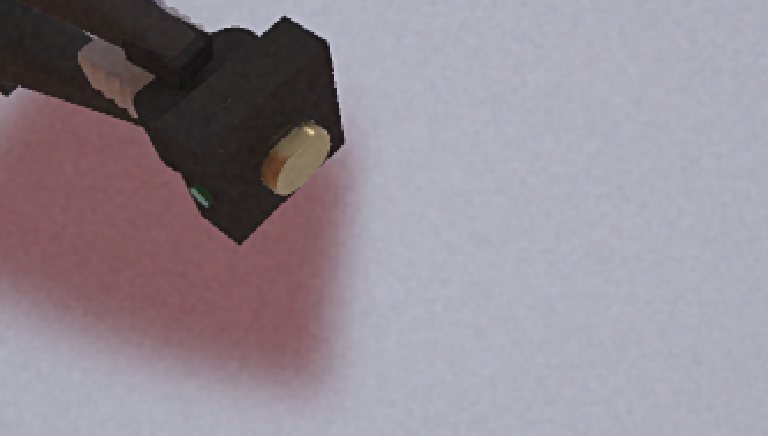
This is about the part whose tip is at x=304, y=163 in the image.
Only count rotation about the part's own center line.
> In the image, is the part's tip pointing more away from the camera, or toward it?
Toward

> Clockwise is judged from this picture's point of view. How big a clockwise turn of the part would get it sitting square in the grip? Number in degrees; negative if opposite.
+6

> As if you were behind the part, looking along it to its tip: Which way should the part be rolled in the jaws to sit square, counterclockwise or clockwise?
Counterclockwise
